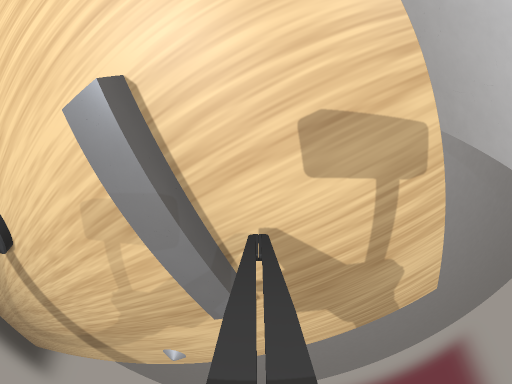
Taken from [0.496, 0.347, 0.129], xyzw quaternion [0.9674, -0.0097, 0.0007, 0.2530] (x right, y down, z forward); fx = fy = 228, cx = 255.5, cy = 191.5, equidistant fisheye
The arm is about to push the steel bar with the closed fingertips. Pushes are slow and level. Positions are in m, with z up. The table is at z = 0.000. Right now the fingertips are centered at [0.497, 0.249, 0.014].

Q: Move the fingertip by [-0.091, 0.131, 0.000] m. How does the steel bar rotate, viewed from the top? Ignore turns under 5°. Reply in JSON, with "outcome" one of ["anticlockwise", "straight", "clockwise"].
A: {"outcome": "straight"}

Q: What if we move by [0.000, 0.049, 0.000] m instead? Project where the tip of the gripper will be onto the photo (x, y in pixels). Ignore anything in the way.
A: [257, 166]

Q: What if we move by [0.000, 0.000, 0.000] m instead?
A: [259, 236]
